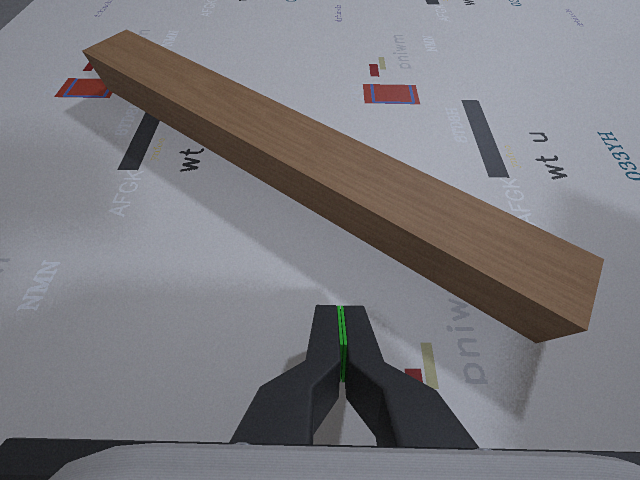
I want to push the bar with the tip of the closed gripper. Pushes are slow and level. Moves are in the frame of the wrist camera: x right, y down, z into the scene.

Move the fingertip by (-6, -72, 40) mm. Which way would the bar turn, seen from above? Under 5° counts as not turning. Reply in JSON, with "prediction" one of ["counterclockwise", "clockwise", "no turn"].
{"prediction": "counterclockwise"}

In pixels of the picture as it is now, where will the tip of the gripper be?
(320, 143)

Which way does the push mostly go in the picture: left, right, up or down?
up

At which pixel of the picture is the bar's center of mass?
(283, 149)
